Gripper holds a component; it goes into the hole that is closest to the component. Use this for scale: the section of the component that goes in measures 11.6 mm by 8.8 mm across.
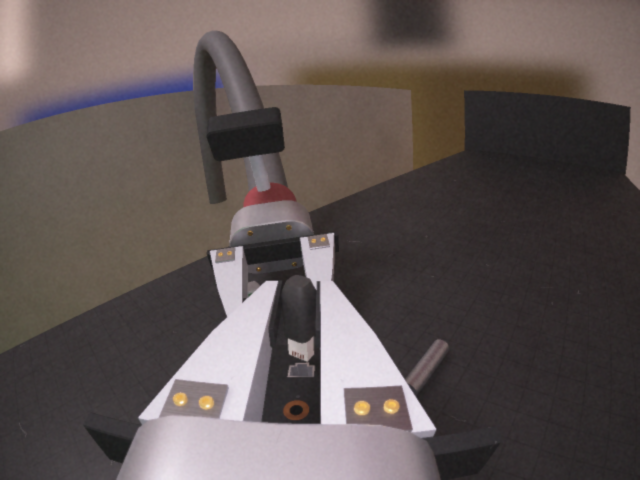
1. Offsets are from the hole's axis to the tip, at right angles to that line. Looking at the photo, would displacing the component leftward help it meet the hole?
Yes
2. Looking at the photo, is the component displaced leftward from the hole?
No
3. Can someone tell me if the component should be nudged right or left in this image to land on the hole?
It should be nudged left.
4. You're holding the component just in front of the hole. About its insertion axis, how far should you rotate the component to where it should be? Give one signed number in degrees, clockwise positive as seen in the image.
-26.1°
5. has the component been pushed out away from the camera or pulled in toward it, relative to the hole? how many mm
pushed out away from the camera, 4 mm
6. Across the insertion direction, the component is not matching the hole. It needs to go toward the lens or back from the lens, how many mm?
Toward the lens, 4 mm.
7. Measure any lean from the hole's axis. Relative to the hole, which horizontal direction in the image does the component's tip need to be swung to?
Right
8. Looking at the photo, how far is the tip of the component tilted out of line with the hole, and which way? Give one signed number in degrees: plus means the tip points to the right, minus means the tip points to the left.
-4.3°
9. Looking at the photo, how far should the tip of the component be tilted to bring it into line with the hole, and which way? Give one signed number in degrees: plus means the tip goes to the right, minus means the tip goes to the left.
4.3°
